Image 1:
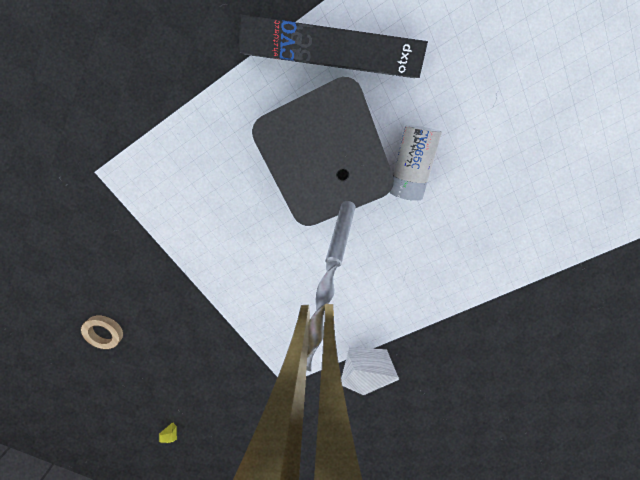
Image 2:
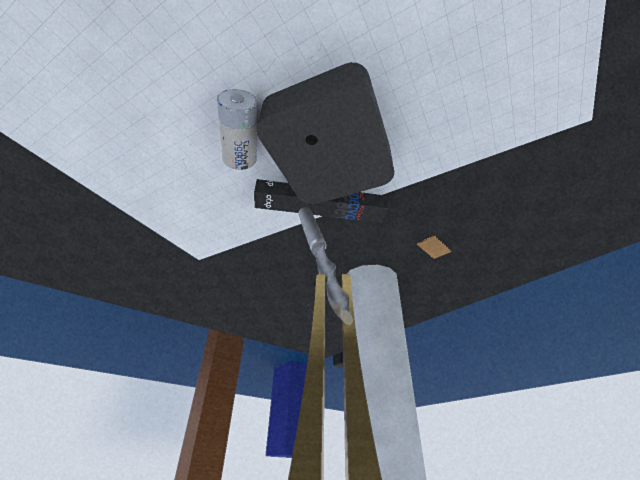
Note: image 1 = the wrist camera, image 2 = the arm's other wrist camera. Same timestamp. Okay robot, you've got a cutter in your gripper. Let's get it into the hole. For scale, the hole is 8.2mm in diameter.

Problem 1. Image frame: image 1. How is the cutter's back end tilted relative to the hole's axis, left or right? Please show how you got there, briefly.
Leading end at (348, 205)
50 mm back along its center line: (327, 284)
If it were straight, that would be at (354, 247)
The difference has a component of 24.9 px left
At about 2.43 px/mm, that's 24.9 / 2.43 = 10.2 mm
Its back end leans asin(10.2 / 50) = 12° that way, so its leading end points right
Final answer: Left
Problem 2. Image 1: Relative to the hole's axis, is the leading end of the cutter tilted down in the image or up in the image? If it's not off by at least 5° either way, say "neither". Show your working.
Leading end at (348, 205)
50 mm back along its center line: (327, 284)
If it were straight, that would be at (354, 247)
The difference has a component of 43.4 px down in the image
At about 2.11 px/mm, that's 43.4 / 2.11 = 20.6 mm
Its back end leans asin(20.6 / 50) = 24° that way, so its leading end points up in the image
Final answer: Up
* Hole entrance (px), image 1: (342, 175)
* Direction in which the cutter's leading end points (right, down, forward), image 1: [0.24, -0.75, 0.62]
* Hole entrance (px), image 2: (311, 140)
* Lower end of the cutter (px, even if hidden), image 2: (305, 213)
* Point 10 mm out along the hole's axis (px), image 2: (310, 150)
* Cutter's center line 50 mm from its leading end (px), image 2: (323, 259)
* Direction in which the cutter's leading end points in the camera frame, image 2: [-0.20, -0.47, 0.86]
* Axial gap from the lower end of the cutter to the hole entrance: 65.5 mm
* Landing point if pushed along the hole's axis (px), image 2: (309, 141)
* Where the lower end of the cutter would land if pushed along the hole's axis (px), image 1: (344, 174)
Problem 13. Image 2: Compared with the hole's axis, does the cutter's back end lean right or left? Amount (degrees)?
Right, 11°
